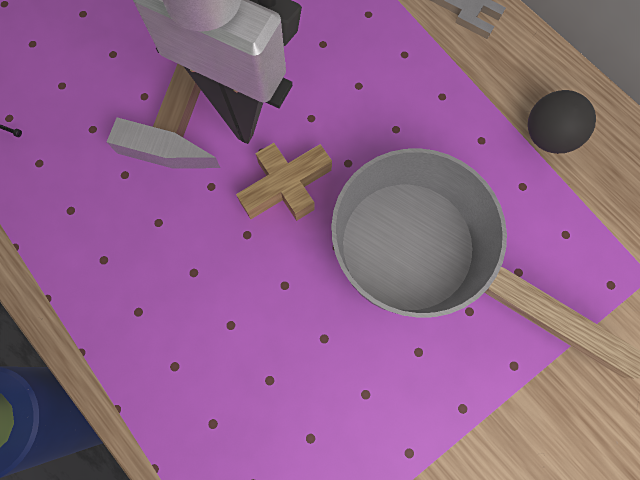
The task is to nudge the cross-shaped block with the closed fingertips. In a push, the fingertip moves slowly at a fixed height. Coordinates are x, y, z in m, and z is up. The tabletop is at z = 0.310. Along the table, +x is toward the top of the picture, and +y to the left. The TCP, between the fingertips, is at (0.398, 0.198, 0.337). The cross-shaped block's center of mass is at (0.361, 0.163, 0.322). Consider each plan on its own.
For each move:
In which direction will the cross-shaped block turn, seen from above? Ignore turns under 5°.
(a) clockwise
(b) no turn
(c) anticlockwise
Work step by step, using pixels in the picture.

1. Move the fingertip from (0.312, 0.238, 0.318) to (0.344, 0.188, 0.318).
Center of mass: (285, 182)
Path: (201, 234) to (257, 200)
The line of the push goes through the center of mass.
That leaves almost no lever to turn it.
Answer: b

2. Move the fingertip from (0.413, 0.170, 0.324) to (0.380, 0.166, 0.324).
Center of mass: (285, 182)
Path: (277, 129) to (282, 162)
The line of the push goes through the center of mass.
The fingertip meets that side 65° from head-on, so it slides along it, and the force ends up right of the center of mass.
That turns it counterclockwise.
Answer: c

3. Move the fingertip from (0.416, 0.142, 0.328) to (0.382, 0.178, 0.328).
Center of mass: (285, 182)
Path: (307, 124) to (268, 158)
Looking along the push, its line passes 0.025 m right of the center of mass.
Pushing on the right turns it counterclockwise.
Answer: c

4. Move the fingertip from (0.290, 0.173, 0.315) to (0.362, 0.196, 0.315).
Center of mass: (285, 182)
Path: (272, 259) to (249, 184)
Looking along the push, its line passes 0.032 m left of the center of mass.
Pushing on the left turns it clockwise.
Answer: a

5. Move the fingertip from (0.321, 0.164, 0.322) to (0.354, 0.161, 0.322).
Center of mass: (285, 182)
Path: (283, 224) to (287, 189)
Looking along the push, its line passes 0.003 m right of the center of mass.
The fingertip meets that side 52° from head-on, so it slides along it, and the force ends up right of the center of mass.
That turns it counterclockwise.
Answer: c

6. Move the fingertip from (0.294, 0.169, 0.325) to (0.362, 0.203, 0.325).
Center of mass: (285, 182)
Path: (276, 253) to (241, 180)
Looking along the push, its line passes 0.036 m left of the center of mass.
Pushing on the left turns it clockwise.
Answer: a
